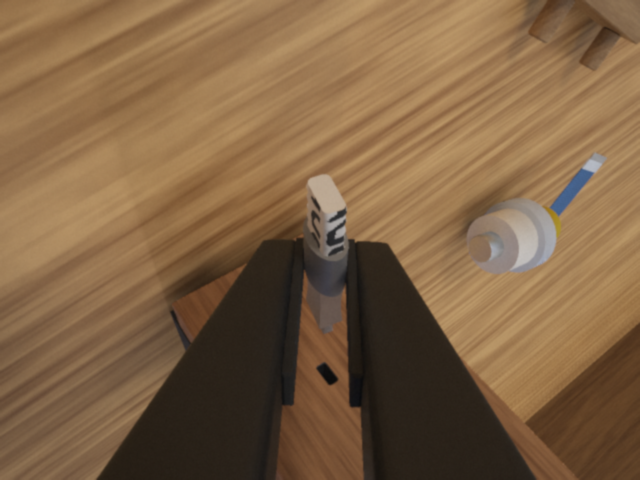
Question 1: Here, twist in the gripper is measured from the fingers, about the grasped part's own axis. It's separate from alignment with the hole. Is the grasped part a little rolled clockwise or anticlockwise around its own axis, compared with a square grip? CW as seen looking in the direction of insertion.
Anticlockwise
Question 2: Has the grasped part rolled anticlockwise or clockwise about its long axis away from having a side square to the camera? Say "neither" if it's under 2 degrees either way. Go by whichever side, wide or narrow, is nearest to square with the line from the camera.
Anticlockwise
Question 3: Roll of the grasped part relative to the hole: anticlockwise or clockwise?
Clockwise
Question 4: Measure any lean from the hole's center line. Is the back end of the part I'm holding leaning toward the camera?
Yes.
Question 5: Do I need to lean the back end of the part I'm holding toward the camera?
No.
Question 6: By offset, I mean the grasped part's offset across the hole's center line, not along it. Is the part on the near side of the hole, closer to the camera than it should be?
No
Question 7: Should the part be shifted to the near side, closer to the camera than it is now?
Yes
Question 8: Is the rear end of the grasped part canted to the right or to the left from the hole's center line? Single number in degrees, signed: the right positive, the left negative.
0.5
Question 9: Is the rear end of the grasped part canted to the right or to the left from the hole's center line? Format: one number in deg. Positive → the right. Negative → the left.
0.5
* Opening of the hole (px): [327, 373]
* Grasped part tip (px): [323, 323]
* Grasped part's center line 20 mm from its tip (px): [324, 276]
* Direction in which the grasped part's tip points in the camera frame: [-0.01, 0.58, 0.81]
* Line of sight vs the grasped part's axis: 27.2 degrees
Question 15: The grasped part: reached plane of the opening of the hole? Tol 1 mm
No
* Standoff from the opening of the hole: 16.3 mm
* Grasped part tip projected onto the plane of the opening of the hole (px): [323, 356]
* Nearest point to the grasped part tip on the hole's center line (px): [327, 340]
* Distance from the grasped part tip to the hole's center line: 4.7 mm
